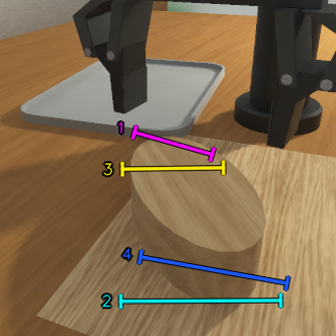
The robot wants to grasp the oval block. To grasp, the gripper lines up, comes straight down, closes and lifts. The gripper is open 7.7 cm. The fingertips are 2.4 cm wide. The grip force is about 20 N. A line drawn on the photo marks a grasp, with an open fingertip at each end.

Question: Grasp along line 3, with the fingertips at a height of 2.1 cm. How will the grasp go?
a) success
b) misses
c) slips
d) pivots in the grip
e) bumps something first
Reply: a
